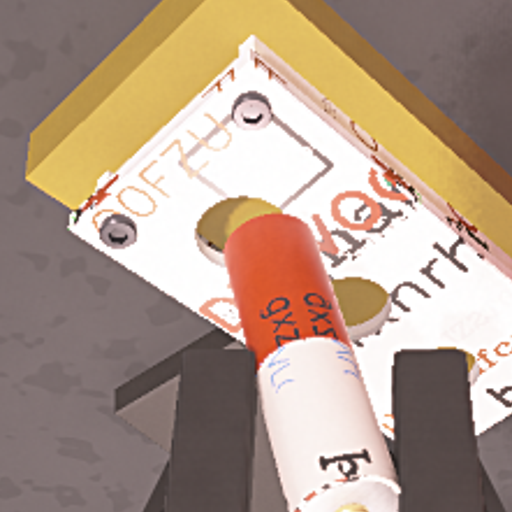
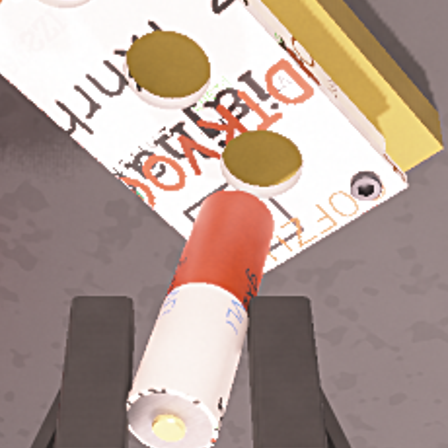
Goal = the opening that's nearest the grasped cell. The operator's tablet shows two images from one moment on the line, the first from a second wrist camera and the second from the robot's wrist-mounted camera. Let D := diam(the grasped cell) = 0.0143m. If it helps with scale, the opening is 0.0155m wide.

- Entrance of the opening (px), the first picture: (242, 234)
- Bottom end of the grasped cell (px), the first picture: (269, 248)
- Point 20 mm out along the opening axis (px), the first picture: (250, 320)
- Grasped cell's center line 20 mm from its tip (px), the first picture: (297, 342)
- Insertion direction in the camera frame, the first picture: [-0.10, -0.73, 0.68]
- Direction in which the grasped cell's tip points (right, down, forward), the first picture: [-0.23, -0.73, 0.65]
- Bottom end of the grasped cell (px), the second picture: (236, 220)
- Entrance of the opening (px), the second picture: (261, 164)
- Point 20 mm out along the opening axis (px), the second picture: (255, 233)
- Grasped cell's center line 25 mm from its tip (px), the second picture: (207, 311)
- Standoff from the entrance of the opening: 10.2 mm
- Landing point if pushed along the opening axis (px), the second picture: (240, 187)
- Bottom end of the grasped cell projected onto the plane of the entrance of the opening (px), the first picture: (264, 206)

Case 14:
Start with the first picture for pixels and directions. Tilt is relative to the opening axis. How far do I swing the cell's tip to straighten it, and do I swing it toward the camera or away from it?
2°, away from the camera

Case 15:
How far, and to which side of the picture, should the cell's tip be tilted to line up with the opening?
7° to the right

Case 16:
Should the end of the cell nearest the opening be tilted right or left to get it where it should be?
right

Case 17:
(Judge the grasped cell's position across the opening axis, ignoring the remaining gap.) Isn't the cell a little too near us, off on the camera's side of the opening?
Yes

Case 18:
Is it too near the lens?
Yes

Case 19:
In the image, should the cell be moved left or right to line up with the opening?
Left

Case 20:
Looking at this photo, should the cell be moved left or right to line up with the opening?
It should be moved left.

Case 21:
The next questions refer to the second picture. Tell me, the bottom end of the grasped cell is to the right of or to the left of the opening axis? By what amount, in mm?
3.5 mm left

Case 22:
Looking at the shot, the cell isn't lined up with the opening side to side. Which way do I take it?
Right
